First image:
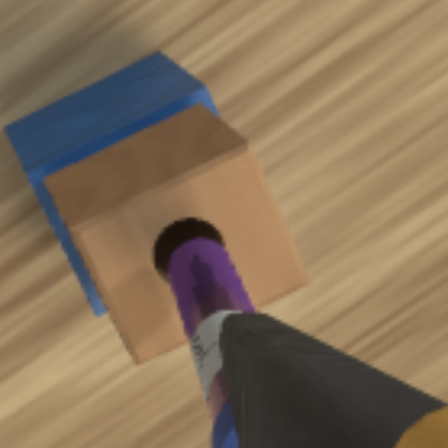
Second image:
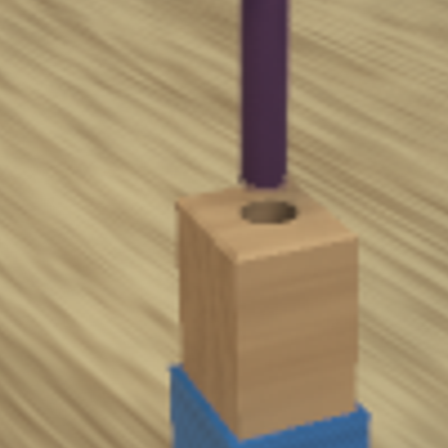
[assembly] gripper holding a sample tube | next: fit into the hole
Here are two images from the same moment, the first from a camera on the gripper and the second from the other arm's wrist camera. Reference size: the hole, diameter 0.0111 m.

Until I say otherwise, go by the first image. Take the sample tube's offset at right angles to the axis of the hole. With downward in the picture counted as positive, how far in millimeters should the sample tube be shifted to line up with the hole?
-0.9 mm
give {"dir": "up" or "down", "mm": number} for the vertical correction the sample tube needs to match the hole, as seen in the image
{"dir": "up", "mm": 0.9}
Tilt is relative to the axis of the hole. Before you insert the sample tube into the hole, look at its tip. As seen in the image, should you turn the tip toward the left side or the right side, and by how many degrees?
The left side, 6 degrees
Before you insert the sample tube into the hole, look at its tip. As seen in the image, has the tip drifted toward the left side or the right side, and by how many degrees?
The right side, 6 degrees
